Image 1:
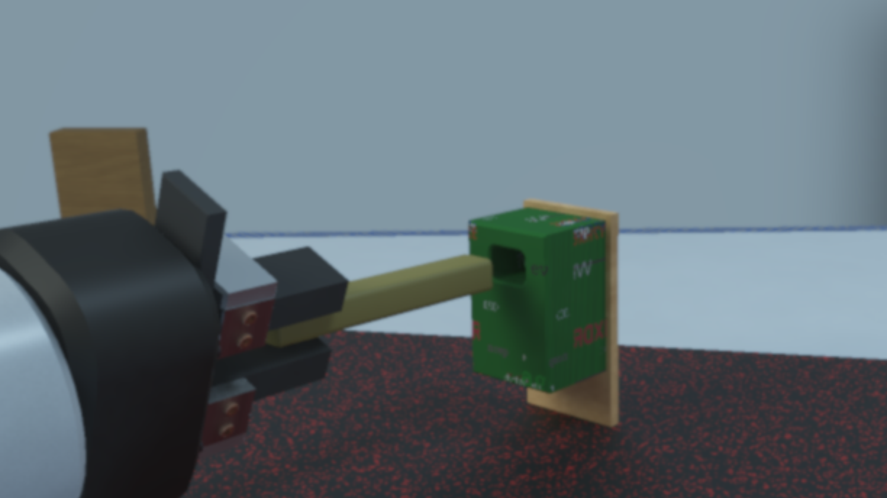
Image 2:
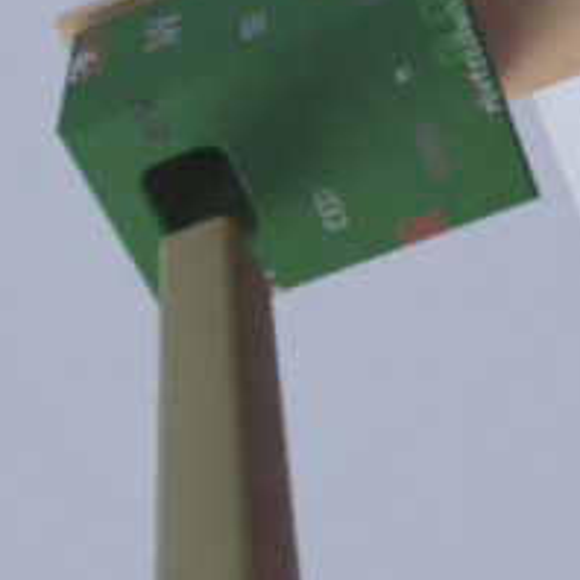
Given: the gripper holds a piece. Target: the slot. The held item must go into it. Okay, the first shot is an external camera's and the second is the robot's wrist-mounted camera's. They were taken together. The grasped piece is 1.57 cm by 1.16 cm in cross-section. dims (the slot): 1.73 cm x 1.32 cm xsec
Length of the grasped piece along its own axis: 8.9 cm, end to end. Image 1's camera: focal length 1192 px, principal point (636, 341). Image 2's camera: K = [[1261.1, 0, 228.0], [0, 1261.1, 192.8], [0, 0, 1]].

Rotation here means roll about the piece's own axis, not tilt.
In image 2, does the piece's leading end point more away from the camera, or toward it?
away
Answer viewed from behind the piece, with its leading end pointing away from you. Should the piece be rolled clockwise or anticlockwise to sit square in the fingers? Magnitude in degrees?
clockwise, 24°
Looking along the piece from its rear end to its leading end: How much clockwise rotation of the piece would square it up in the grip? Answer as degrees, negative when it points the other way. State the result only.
24
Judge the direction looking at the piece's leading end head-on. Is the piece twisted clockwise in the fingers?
yes
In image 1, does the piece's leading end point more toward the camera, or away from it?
away
